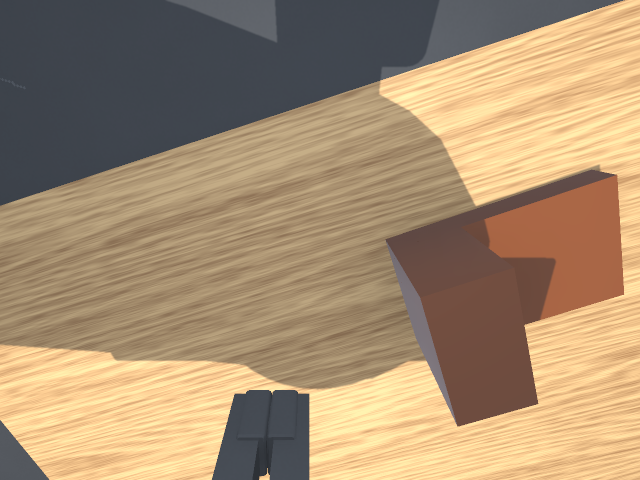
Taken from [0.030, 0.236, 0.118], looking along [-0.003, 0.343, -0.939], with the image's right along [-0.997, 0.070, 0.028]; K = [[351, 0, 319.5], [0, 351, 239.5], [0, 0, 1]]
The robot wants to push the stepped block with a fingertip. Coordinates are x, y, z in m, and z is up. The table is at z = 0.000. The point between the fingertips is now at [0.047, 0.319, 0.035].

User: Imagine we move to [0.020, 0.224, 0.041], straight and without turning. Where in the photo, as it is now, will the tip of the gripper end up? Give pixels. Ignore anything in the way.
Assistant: [351, 46]

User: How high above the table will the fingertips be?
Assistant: 0.041 m

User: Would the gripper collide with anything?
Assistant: No

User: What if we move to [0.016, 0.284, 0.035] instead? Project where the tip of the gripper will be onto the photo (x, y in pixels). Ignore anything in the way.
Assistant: [374, 297]

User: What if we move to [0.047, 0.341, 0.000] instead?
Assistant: [288, 384]
